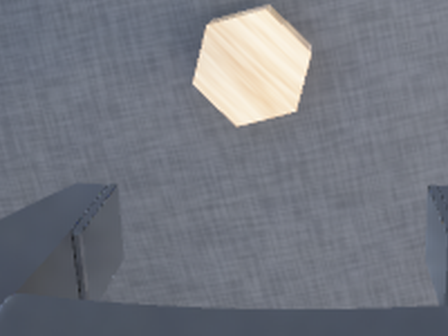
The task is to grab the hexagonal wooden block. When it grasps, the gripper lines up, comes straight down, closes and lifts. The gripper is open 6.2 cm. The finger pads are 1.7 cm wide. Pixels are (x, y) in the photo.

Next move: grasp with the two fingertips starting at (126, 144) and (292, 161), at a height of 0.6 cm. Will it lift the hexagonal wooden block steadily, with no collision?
No.
